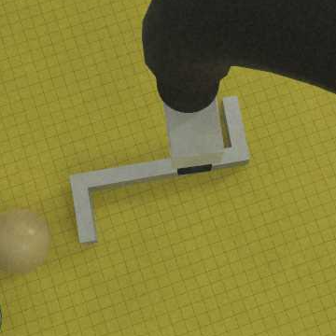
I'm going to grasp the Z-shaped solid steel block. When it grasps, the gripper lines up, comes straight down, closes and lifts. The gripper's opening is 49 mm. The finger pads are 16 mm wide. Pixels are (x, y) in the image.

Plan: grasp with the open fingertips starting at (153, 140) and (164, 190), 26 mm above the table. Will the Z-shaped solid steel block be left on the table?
Yes.
